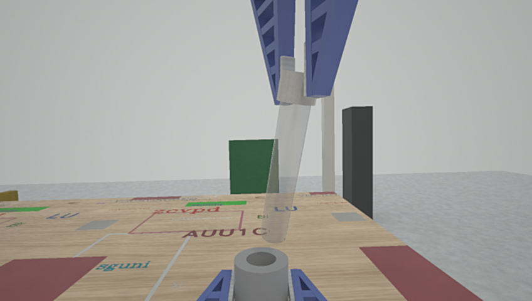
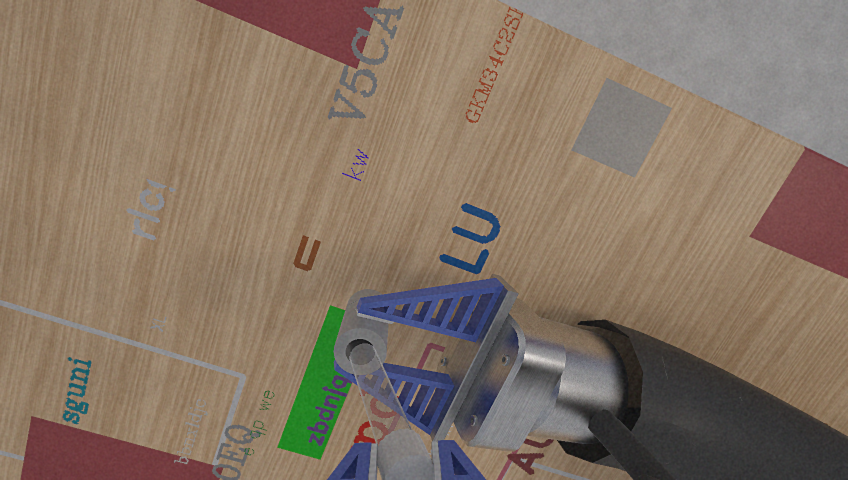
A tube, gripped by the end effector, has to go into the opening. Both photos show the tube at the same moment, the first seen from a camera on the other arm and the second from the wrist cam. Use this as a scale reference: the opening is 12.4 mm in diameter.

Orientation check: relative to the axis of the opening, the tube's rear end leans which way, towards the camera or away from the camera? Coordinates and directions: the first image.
Towards
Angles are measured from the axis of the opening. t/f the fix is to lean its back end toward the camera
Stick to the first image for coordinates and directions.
false
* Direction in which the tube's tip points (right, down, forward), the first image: [-0.13, 0.95, 0.29]
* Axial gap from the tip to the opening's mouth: 9.6 mm
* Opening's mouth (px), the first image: (261, 258)
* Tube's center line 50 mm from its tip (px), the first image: (293, 115)
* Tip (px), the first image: (273, 235)
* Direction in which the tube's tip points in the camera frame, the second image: [-0.31, -0.22, 0.92]
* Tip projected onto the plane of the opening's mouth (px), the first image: (273, 258)
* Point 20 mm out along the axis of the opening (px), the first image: (261, 210)
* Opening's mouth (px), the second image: (360, 352)
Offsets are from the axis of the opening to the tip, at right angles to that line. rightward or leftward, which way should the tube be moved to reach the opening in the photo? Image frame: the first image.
leftward
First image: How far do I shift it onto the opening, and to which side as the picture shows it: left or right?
4.9 mm to the left
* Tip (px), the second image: (362, 354)
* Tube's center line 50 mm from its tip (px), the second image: (395, 439)
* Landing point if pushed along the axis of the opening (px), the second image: (364, 342)
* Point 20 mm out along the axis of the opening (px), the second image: (355, 380)
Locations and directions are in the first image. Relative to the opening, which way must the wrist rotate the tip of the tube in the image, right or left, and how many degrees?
Right, 8 degrees
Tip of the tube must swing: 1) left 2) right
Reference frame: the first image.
2
